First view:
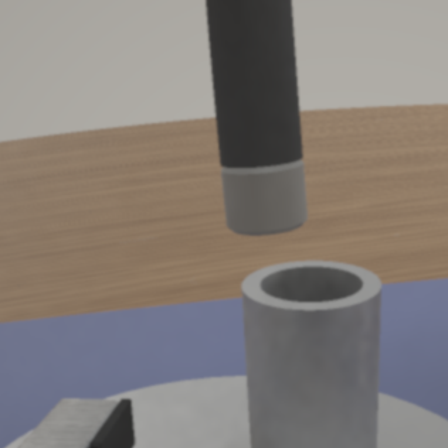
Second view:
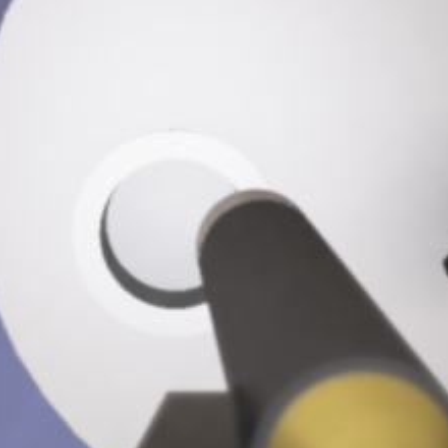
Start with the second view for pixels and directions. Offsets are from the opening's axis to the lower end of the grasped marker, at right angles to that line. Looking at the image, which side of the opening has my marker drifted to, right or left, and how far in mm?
Right, 10 mm
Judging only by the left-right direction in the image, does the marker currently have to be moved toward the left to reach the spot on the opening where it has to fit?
Yes
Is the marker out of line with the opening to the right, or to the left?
right
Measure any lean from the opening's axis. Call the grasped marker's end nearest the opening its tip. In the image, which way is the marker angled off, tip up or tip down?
Tip up
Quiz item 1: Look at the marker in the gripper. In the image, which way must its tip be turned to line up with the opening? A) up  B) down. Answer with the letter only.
B
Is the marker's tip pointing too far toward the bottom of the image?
No
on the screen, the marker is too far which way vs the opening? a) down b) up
a
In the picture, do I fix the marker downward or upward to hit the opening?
Fix it upward in the picture.
